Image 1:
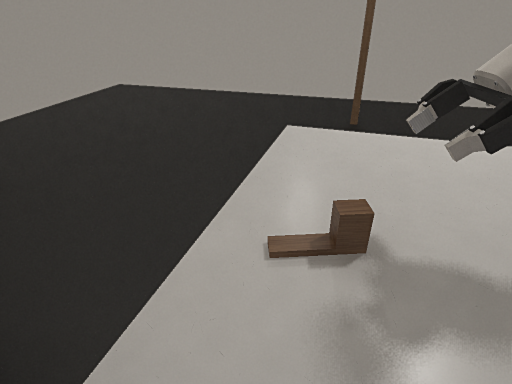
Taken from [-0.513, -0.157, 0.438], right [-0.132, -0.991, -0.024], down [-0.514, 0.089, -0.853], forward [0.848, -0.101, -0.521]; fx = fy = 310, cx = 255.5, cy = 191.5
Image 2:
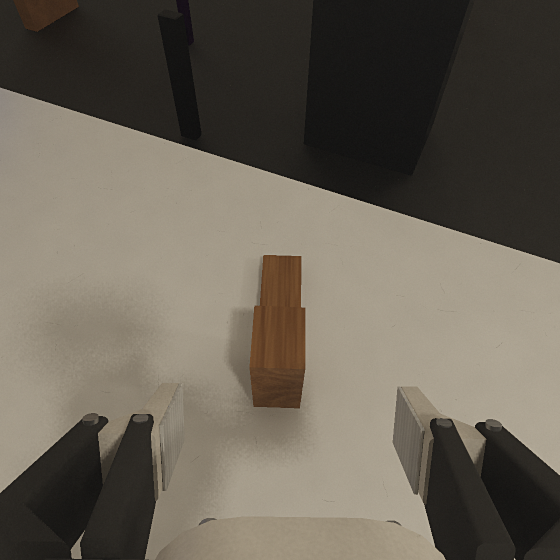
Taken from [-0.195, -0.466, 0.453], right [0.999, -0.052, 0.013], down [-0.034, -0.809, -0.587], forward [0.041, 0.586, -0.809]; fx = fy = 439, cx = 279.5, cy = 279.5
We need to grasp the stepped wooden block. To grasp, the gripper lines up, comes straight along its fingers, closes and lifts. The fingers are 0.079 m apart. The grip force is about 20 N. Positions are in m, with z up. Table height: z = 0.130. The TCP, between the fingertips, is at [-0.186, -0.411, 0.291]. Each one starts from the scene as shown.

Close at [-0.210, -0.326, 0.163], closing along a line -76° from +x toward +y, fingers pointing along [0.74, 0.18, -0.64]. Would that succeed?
No

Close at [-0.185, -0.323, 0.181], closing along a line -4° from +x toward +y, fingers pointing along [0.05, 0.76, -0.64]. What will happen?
It's held firmly, and lifts cleanly.

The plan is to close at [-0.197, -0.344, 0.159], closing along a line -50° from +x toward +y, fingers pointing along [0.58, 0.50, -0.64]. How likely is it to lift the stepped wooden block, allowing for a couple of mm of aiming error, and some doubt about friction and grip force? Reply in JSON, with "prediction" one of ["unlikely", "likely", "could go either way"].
{"prediction": "unlikely"}

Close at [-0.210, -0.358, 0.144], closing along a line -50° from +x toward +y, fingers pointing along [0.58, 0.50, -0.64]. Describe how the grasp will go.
A finger catches its edge, and pushes it aside.

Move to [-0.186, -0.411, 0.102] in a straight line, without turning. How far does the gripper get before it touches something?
About 0.152 m

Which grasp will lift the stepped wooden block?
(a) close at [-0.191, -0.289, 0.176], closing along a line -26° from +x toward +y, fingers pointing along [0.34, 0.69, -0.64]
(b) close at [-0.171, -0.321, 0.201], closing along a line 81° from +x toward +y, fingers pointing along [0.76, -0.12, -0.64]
(b)

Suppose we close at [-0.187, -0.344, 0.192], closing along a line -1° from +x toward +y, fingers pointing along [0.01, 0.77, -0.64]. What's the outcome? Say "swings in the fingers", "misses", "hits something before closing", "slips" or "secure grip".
secure grip

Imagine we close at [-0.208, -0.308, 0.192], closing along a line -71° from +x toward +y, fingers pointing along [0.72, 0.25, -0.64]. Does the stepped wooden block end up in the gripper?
No.
